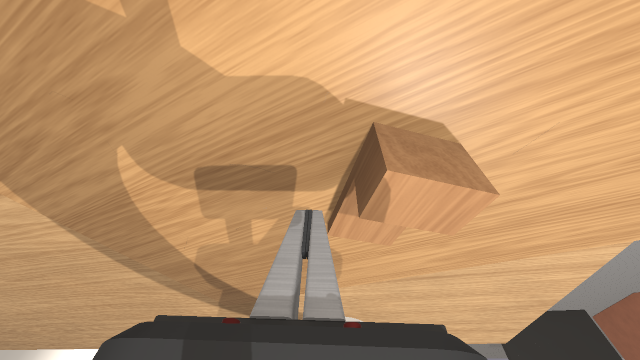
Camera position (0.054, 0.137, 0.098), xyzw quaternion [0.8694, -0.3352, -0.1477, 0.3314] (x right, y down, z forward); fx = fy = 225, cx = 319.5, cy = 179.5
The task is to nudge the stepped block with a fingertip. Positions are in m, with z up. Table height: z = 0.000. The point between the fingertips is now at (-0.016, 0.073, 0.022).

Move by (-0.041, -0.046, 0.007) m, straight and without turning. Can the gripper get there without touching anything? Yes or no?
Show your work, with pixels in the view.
Path of the gripper's tip: (309, 213) to (312, 277)
Height above the table: 0.022 m to 0.028 m
Nothing is in the way.
Answer: Yes

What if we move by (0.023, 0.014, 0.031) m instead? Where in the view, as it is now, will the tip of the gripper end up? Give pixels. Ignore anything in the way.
(321, 235)
